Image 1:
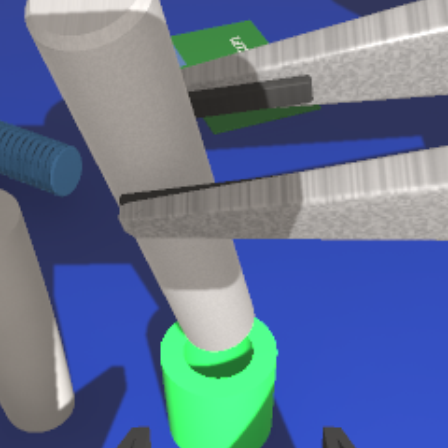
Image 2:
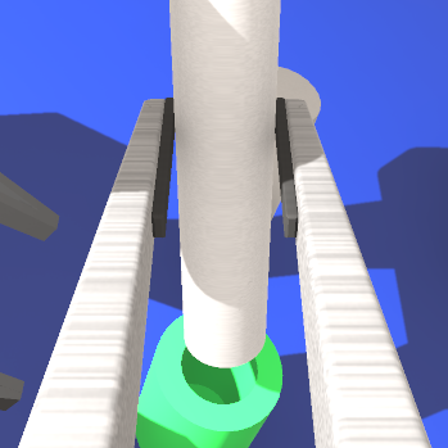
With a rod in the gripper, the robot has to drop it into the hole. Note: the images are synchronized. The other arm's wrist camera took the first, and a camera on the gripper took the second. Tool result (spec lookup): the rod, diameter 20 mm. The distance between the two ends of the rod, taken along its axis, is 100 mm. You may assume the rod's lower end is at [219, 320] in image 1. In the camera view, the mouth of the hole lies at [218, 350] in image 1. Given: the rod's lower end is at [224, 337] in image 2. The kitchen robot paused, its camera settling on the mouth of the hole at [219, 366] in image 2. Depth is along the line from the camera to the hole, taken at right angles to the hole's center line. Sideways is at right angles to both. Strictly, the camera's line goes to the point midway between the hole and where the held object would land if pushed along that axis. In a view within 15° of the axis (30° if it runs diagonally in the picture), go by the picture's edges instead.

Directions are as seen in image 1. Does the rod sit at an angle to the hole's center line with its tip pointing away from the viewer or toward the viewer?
away
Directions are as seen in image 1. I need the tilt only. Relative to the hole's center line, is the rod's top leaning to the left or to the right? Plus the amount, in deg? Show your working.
Tip at [219, 320]
50 mm back along its center line: [172, 205]
If it were straight, that would be at [214, 162]
The difference has a component of 43.4 px to the left
At about 4.71 px/mm, that's 43.4 / 4.71 = 9.2 mm
Its top leans asin(9.2 / 50) = 11° that way, so its tip points to the right
=> 11° left
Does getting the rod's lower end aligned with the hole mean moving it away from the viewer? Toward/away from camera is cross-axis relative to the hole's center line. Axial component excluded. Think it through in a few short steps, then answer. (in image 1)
Image 1: tip at [219, 320], hole at [218, 350]
Image 2: tip at [224, 337], hole at [219, 366]
Let g be the gap along the axis, d the offset away from image 1's camera, and s the offset to the right in image 1
s ≈ 0.3 mm
In image 1 it looks 8.1 mm out along the axis: 0.65 g + 0.76 d = 8.1
In image 2 it looks -1.9 mm across the axis (right is positive): 0.91 d + 0.42 s = -1.9
Solving: g = 15.1 mm, d = -2.2 mm
=> yes
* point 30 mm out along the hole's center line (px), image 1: [216, 275]
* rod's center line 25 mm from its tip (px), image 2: [224, 264]
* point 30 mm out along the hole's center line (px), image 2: [248, 306]
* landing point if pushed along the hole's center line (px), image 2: [211, 366]
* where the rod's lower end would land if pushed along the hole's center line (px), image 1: [219, 356]
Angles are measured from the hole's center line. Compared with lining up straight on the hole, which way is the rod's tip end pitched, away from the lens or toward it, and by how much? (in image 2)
Toward the lens, 5°
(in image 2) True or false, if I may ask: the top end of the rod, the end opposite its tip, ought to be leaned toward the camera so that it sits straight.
True
